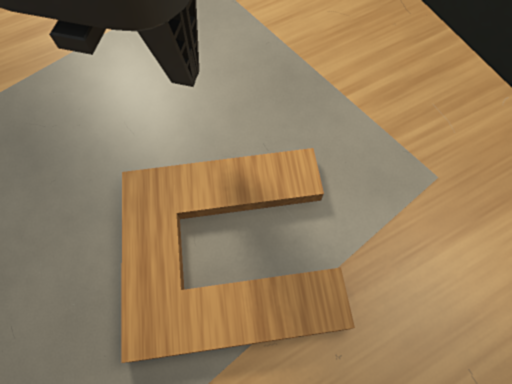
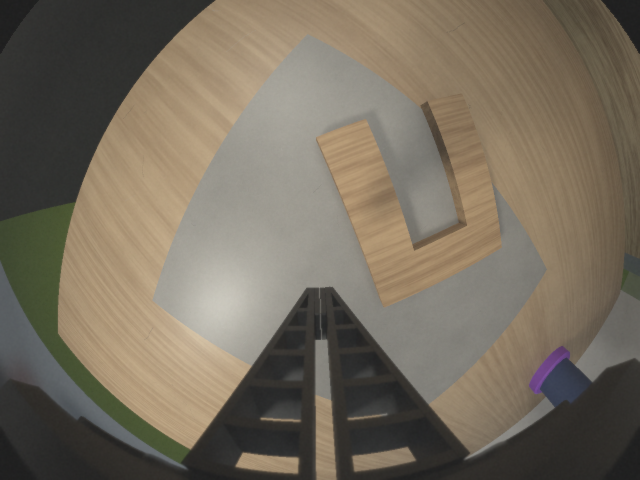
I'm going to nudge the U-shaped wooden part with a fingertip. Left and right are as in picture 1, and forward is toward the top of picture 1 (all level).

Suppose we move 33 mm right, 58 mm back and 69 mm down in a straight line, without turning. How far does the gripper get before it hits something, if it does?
About 59 mm
